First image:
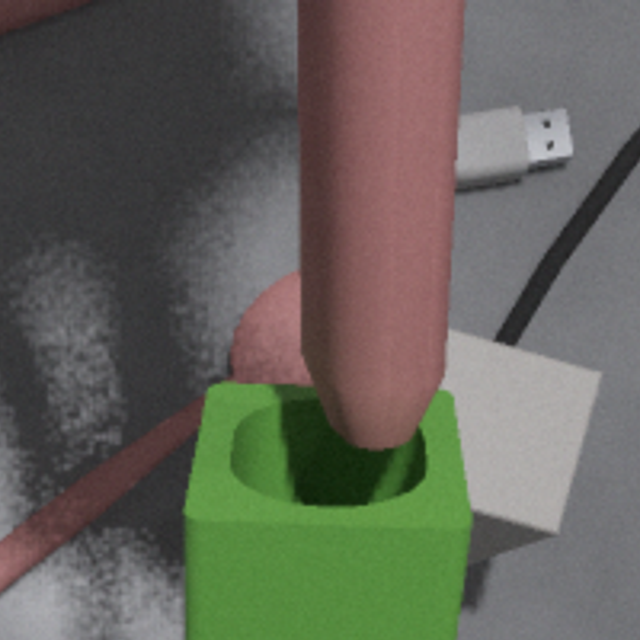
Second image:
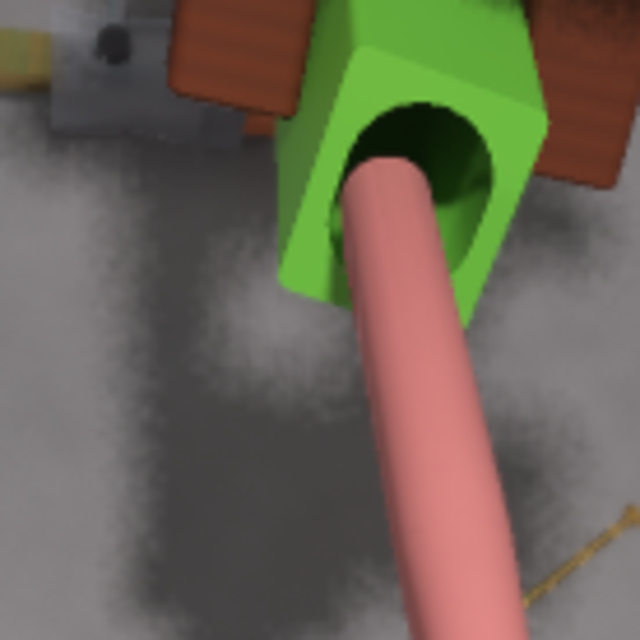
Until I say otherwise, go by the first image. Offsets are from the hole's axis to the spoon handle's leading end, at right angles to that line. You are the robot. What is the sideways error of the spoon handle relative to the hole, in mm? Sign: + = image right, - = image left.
+2.3 mm
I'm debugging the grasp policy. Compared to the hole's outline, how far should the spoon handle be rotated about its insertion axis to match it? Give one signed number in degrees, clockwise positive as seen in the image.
22°
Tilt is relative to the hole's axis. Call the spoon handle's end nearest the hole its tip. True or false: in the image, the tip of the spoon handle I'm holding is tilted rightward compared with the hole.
True
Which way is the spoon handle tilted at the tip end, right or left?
Right
